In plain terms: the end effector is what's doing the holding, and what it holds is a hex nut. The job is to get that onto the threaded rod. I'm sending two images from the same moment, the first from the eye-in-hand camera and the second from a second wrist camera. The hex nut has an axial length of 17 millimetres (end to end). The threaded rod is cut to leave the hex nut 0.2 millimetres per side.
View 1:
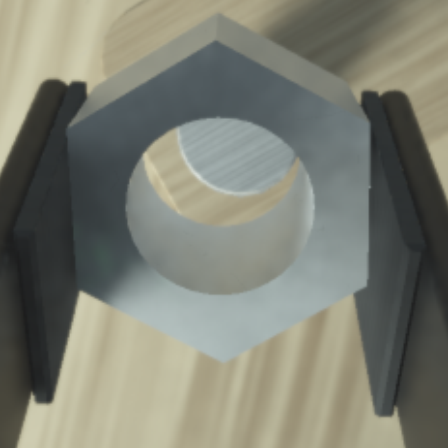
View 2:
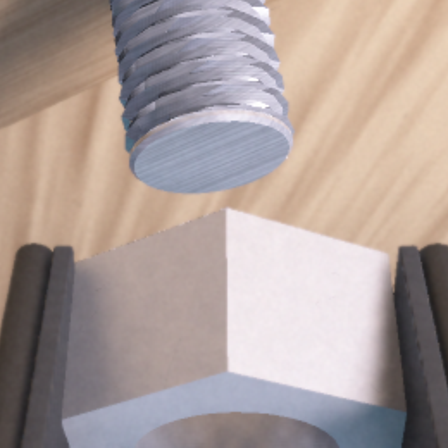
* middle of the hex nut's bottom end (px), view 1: [221, 152]
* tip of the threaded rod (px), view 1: [238, 132]
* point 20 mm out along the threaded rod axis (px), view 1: [218, 158]
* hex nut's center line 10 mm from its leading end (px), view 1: [220, 183]
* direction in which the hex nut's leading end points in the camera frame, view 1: [0.01, -0.19, 0.98]
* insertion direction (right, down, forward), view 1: [0.15, -0.03, 0.99]
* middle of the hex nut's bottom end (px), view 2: [234, 301]
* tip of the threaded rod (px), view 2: [212, 159]
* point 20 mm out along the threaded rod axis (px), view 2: [238, 326]
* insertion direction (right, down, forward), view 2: [-0.14, -0.84, 0.53]
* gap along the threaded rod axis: 17 mm
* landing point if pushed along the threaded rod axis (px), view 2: [212, 159]
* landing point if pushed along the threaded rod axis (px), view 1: [238, 131]

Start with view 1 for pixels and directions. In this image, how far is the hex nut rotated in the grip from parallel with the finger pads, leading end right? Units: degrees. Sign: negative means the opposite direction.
0.0

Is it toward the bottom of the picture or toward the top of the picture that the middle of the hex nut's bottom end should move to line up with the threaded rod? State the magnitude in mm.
0 mm

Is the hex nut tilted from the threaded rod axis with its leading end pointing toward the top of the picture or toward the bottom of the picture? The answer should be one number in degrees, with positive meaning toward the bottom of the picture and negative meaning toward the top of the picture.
-9.7

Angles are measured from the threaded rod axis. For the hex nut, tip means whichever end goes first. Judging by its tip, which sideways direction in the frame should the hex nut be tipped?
Right

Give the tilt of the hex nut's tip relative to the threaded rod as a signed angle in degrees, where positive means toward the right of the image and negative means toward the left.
-7.7°
